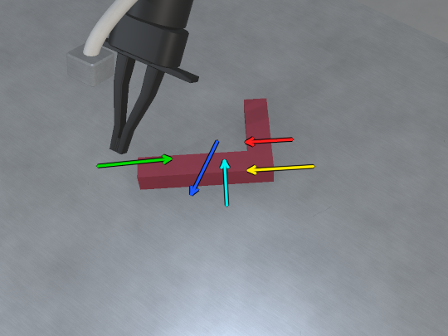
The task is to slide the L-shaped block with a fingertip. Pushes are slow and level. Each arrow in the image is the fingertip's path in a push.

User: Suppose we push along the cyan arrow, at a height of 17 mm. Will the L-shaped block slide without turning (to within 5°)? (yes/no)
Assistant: yes
